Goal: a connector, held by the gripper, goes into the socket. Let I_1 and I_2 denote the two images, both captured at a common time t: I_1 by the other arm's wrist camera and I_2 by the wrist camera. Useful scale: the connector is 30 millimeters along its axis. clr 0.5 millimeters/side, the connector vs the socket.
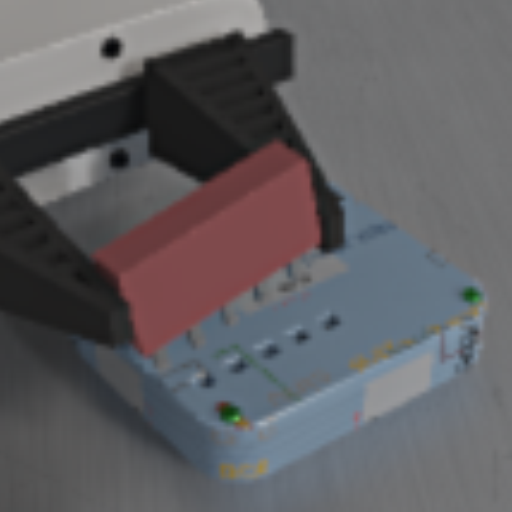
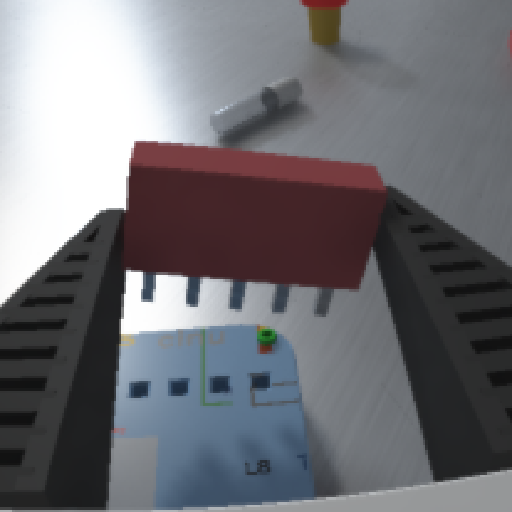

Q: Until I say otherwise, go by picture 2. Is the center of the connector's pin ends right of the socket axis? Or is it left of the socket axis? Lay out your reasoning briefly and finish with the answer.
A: Lower end at (234, 305), socket at (179, 387)
Gap along the axis ≈ 16.3 mm
Pushed straight in, it lands at (241, 365)
Its miss has a component of 65.0 px right
Scale that way ≈ 5.05 px/mm
Offset = 65.0 / 5.05 = 12.9 mm
Answer: Right

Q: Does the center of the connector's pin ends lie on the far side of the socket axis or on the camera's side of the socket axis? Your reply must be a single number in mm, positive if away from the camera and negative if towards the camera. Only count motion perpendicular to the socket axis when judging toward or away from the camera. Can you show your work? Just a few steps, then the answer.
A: Picture 2: lower end at (234, 305), socket at (179, 387)
Picture 1: lower end at (230, 320), socket at (268, 349)
Let g be the gap along the axis, d the offset away from picture 2's camera, and s the offset to the right in picture 2
s ≈ 12.9 mm
In picture 2 it looks 12.6 mm out along the axis: 0.67 g + 0.74 d - 0.06 s = 12.6
In picture 1 it looks 5.5 mm out along the axis: 0.77 g - 0.46 d - 0.44 s = 5.5
Solving: g = 16.4 mm, d = 3.2 mm
Answer: 3.2

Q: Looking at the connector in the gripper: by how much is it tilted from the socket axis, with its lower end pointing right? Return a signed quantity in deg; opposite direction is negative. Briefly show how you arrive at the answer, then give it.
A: Lower end at (234, 305)
20 mm back along its center line: (250, 214)
If it were straight, that would be at (225, 214)
The difference has a component of 25.5 px right
At about 6.01 px/mm, that's 25.5 / 6.01 = 4.2 mm
Its tail end leans asin(4.2 / 20) = 12° that way, so its lower end points left
Answer: -12

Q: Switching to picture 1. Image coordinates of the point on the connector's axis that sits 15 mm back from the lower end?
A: (216, 264)

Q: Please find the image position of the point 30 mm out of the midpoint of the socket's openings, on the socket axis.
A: (268, 228)

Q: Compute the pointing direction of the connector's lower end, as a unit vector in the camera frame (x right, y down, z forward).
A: [0.14, 0.60, 0.79]

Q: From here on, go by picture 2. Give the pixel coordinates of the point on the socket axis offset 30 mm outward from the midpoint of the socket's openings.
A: (154, 267)

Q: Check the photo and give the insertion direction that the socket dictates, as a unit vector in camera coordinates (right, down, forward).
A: [0.07, 0.83, 0.55]

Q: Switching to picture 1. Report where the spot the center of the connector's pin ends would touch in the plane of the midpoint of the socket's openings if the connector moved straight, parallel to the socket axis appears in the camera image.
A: (232, 385)

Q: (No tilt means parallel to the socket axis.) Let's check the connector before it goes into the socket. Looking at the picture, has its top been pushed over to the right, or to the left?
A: Left
